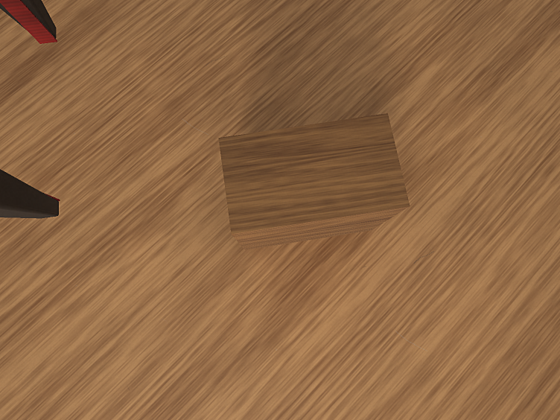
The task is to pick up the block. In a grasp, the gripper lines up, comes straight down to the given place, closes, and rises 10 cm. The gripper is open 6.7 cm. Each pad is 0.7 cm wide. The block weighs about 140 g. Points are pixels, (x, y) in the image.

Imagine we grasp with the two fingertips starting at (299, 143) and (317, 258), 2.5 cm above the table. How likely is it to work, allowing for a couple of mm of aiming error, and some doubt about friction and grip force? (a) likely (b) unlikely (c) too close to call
a
